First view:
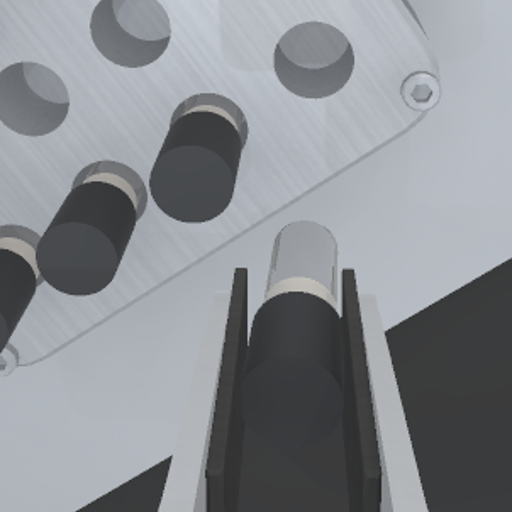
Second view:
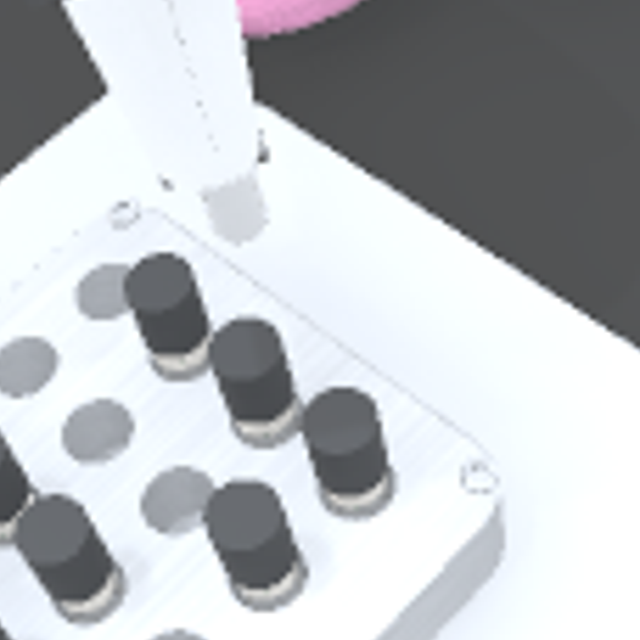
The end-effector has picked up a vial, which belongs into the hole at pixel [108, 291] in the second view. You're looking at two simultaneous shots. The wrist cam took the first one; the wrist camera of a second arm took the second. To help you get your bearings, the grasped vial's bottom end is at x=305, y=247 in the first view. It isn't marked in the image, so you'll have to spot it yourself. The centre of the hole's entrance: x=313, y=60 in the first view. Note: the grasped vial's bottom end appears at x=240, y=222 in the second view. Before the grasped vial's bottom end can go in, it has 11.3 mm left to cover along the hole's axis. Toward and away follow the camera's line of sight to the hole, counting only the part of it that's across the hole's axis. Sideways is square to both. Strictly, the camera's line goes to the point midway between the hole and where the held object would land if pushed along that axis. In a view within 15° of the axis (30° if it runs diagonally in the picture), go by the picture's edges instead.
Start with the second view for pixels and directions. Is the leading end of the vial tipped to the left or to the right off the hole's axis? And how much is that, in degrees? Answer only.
right, 2 degrees

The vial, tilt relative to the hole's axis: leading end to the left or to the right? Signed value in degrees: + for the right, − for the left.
2

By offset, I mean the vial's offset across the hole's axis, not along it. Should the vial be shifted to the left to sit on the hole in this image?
Yes
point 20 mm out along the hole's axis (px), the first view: x=314, y=104
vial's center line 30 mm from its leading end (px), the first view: x=294, y=369
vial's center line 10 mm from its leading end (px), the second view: x=228, y=187
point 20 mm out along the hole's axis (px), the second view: x=80, y=221
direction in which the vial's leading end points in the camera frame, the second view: [0.00, 0.53, 0.85]
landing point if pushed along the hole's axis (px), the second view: x=251, y=261
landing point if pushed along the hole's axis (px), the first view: x=306, y=212

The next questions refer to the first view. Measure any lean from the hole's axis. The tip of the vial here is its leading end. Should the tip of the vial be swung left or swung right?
It should be swung left.

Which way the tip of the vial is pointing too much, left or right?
It points too much to the right.
